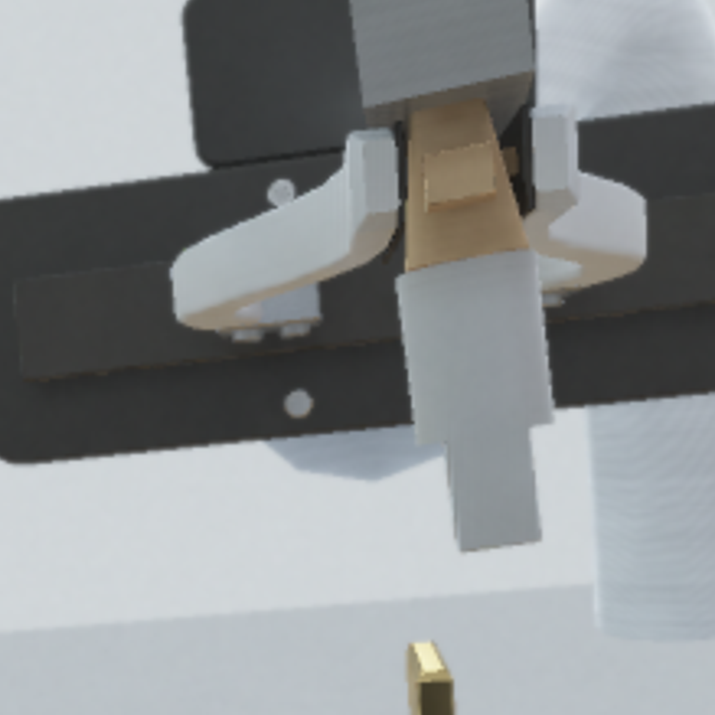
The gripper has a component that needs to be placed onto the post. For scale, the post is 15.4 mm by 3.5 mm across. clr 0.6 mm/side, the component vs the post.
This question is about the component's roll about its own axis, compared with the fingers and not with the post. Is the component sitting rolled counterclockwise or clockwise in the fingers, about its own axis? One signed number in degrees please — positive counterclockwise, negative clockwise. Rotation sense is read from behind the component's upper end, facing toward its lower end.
-5

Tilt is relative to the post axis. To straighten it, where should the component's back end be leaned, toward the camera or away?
It should be leaned toward the camera.

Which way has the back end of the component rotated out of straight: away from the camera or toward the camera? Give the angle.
Away from the camera, 3°

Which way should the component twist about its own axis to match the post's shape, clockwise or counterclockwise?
counterclockwise

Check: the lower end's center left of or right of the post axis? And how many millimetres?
right, 7.1 mm

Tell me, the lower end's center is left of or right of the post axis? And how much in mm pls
right, 7.1 mm
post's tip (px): (427, 656)
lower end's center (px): (495, 540)
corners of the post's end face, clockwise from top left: (408, 643), (434, 641), (448, 670), (420, 672)
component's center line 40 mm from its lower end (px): (445, 115)
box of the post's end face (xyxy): [408, 641, 448, 672]
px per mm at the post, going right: 10.2
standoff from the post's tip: 11.0 mm
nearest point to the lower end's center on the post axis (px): (421, 547)
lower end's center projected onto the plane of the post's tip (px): (500, 650)
